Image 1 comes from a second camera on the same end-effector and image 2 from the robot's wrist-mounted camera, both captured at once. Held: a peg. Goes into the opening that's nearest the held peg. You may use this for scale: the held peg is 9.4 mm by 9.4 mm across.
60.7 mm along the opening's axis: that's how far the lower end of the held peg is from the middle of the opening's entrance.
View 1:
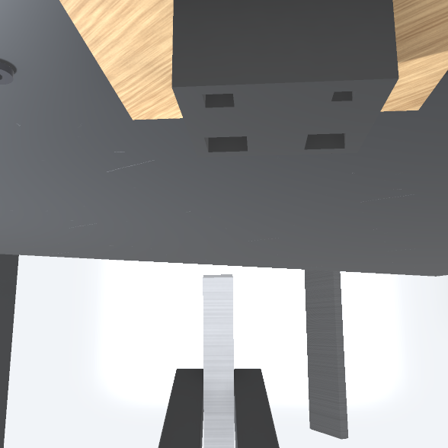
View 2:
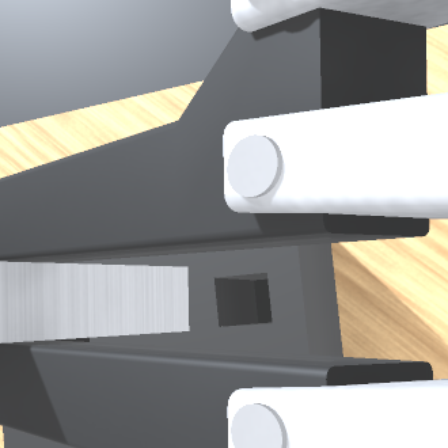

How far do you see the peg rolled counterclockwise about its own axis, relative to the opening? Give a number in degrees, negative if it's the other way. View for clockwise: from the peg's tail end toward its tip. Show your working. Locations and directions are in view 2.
Across its tip, its midline runs from (158, 267) to (159, 330)
Matched to the opening, that would run from (156, 268) to (161, 330)
So it's rolled about 5° clockwise
=> -5
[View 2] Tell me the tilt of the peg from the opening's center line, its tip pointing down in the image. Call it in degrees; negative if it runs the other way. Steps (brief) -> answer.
Tip at (159, 299)
30 mm back along its center line: (35, 301)
If it were straight, that would be at (77, 299)
The difference has a component of 1.9 px down in the image
At about 7.99 px/mm, that's 1.9 / 7.99 = 0.2 mm
Its tail end leans asin(0.2 / 30) = 0° that way
=> 0
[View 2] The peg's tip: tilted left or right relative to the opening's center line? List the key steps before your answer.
Tip at (159, 299)
30 mm back along its center line: (35, 301)
If it were straight, that would be at (77, 299)
The difference has a component of 44.8 px left
At about 7.47 px/mm, that's 44.8 / 7.47 = 6.0 mm
Its tail end leans asin(6.0 / 30) = 12° that way, so its tip points right
=> Right
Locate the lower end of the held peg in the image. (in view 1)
(218, 275)
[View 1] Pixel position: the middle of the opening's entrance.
(218, 100)
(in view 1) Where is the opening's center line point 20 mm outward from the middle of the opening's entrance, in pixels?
(218, 156)
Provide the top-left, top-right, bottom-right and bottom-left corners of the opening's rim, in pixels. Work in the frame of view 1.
(202, 94), (232, 93), (234, 106), (205, 107)
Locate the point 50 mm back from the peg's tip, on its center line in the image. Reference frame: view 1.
(219, 434)
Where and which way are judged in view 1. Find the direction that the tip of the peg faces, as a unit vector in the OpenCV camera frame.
[-0.01, -1.00, 0.00]
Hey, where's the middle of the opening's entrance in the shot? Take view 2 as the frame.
(242, 300)
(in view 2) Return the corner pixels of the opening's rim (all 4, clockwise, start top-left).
(214, 277), (267, 272), (272, 323), (219, 327)
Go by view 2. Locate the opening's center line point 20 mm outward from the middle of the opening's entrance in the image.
(215, 300)
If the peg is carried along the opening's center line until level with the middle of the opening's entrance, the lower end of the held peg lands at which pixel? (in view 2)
(258, 298)
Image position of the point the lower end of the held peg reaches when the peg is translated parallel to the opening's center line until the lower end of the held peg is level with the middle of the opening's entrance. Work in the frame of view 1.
(218, 97)
